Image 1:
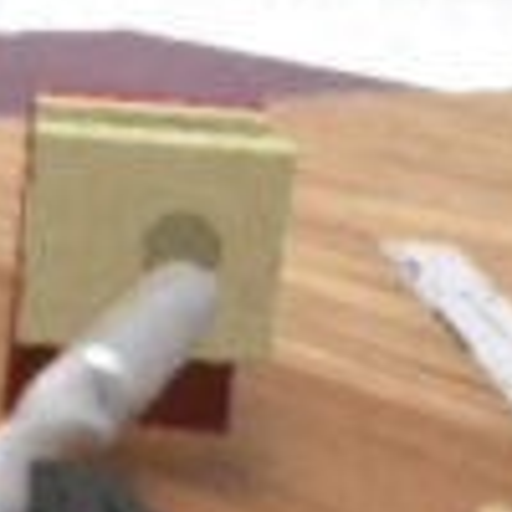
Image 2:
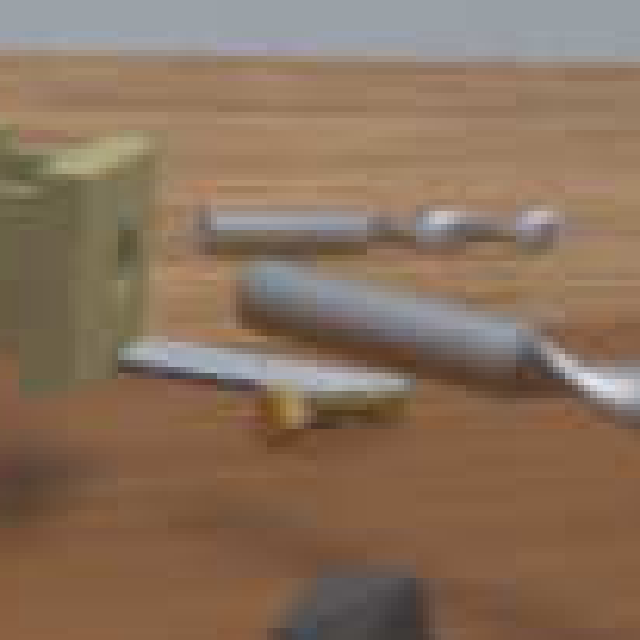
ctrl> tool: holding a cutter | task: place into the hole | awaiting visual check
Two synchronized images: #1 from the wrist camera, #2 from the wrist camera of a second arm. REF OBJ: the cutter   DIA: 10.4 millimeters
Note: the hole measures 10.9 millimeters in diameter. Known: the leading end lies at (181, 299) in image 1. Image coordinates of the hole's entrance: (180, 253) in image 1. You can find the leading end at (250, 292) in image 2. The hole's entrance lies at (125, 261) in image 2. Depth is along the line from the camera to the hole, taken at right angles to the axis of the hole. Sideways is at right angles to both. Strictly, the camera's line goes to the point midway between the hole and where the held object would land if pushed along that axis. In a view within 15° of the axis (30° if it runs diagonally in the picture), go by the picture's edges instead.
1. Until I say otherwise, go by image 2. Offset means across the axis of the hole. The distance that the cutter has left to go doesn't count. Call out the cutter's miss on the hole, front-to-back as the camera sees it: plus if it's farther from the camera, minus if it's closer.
-1.1 mm
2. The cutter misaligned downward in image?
Yes
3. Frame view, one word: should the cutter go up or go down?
up
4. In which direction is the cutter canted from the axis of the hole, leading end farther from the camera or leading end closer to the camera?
Farther
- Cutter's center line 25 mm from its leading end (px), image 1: (130, 354)
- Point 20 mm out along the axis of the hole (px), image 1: (195, 293)
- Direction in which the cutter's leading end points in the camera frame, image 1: [0.40, -0.23, 0.89]
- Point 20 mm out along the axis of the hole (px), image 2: (261, 282)
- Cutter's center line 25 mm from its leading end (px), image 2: (410, 334)
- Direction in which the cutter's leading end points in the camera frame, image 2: [-0.78, -0.28, 0.57]
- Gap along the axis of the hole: 18.8 mm
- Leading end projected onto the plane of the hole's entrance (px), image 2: (121, 272)
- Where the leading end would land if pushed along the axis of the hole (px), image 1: (168, 261)
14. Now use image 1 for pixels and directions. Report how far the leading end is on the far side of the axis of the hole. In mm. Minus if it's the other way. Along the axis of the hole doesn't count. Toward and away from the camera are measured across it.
0.5
